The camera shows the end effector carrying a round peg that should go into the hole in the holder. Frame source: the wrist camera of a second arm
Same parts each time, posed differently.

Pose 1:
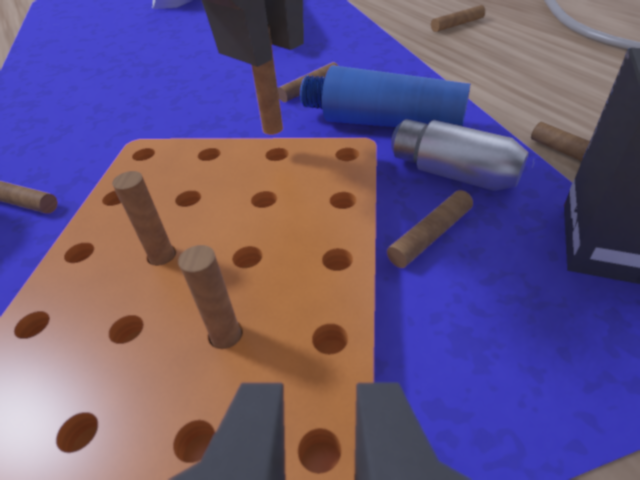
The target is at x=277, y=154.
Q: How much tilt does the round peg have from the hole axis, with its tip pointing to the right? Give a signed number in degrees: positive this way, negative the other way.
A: 0

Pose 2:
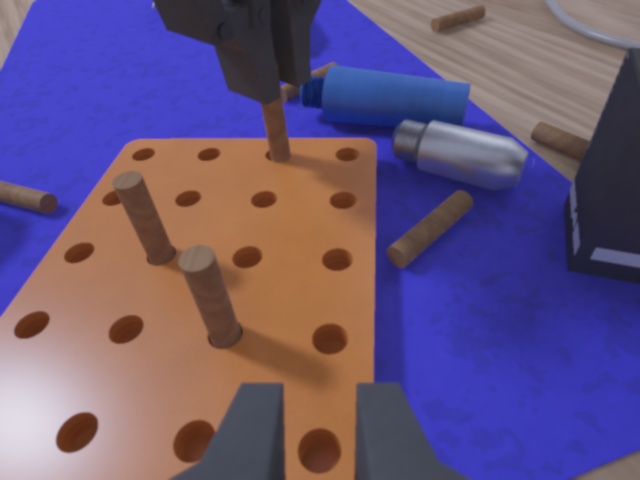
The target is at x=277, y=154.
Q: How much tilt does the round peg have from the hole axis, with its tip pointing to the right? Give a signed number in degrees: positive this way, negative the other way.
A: 1

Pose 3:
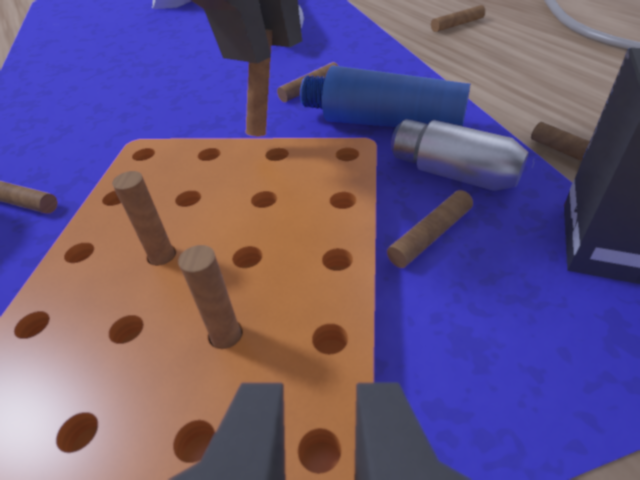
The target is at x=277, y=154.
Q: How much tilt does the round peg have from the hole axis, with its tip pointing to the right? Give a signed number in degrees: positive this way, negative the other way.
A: -13

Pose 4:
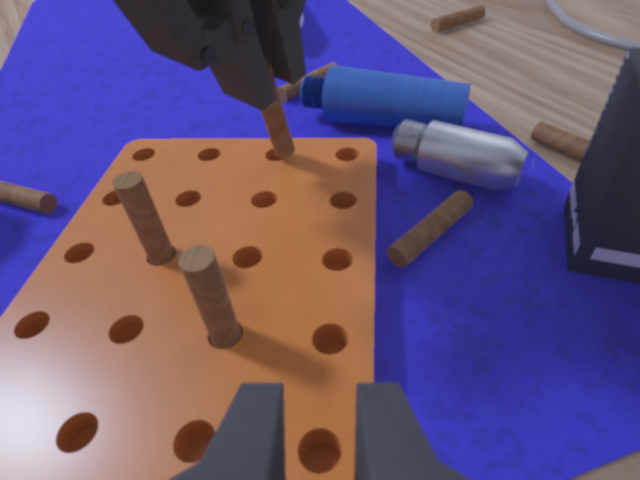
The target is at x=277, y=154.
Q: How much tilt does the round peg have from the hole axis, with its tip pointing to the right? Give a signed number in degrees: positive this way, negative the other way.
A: 7

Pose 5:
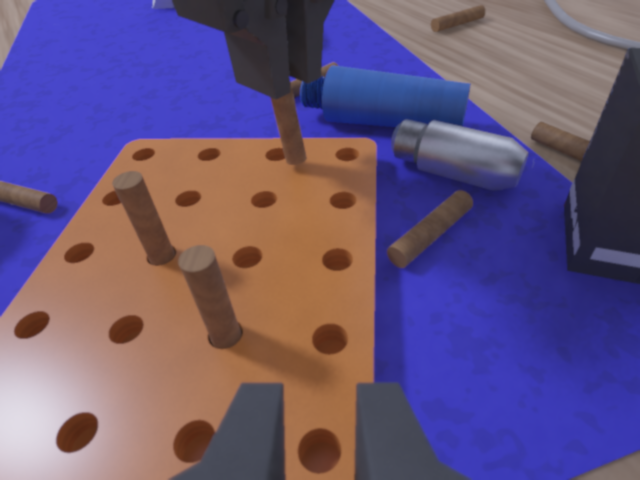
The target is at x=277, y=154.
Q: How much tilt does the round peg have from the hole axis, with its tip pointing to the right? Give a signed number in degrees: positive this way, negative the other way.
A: 5

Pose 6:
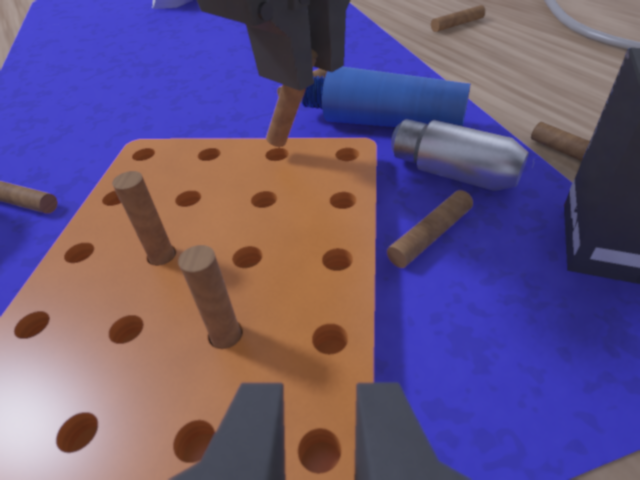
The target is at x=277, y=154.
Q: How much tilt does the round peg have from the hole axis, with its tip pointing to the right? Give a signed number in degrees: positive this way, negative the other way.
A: -22

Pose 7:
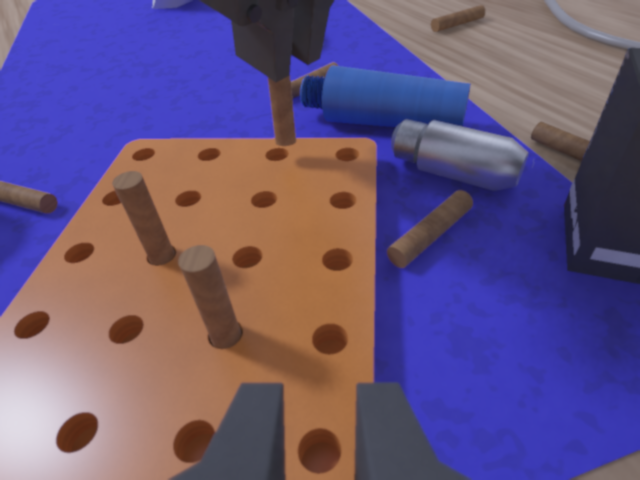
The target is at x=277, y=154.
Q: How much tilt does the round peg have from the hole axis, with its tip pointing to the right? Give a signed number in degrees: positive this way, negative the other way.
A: -2

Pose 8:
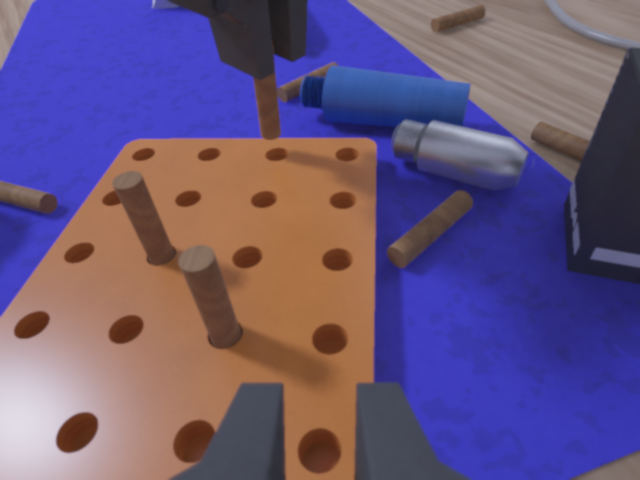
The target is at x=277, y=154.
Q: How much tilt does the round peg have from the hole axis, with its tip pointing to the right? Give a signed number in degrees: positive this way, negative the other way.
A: -2
